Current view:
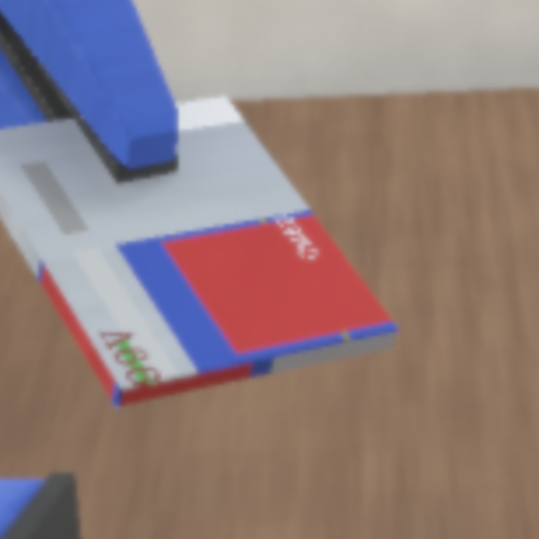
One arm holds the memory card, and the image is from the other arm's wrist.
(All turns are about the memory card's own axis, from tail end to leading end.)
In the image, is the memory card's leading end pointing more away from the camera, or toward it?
Toward
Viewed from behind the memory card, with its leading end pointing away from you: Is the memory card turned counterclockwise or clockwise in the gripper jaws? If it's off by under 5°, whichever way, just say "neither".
neither
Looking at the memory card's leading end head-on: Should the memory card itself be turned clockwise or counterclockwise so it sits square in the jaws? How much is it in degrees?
3° counterclockwise
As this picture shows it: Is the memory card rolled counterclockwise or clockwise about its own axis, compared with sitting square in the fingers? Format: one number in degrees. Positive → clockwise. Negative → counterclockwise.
3
